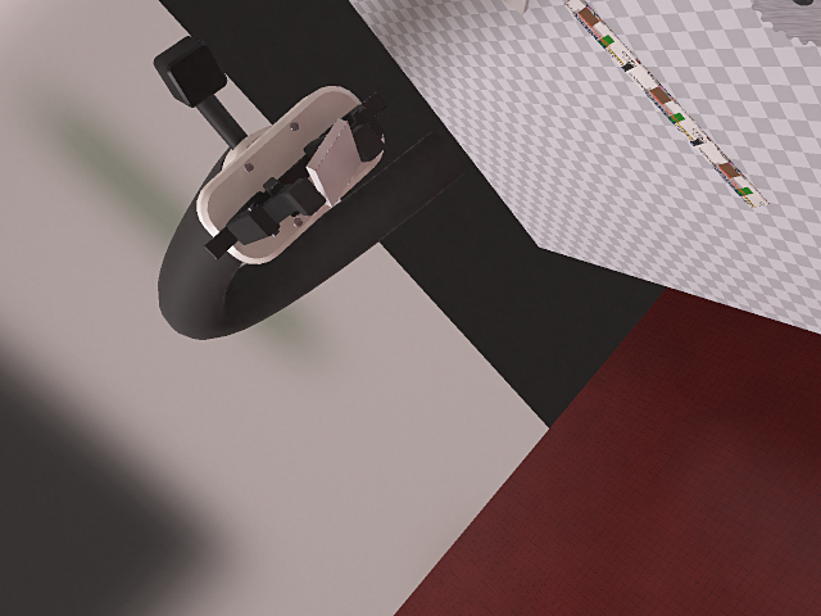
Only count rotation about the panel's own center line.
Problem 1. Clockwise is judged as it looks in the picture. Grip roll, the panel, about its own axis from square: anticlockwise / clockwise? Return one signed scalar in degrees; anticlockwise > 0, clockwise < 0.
+15
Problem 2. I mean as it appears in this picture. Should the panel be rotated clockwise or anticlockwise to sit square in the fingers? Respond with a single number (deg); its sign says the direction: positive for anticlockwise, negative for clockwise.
-15
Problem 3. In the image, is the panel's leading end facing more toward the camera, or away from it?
toward
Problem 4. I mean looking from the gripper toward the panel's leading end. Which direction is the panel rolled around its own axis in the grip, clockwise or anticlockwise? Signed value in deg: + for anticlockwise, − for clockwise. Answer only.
-15
